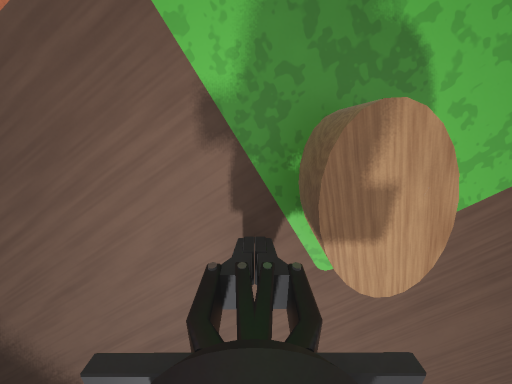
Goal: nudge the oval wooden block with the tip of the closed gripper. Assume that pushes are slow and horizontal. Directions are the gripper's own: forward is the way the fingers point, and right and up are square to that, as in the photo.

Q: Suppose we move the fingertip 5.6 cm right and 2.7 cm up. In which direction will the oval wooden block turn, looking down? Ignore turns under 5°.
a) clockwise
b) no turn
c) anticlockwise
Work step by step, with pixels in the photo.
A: The push goes from (254, 252) to (341, 218).
In the photo, it goes mostly right.
The center of mass is at (363, 200). Projected to the push's height, it's at (354, 195).
The push's line passes below the center of mass.
Pushing right, below the center of mass, turns it counterclockwise.
Answer: c

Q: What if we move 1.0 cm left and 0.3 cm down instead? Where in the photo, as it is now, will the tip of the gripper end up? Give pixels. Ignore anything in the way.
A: (240, 256)

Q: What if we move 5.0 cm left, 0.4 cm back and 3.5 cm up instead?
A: (171, 207)
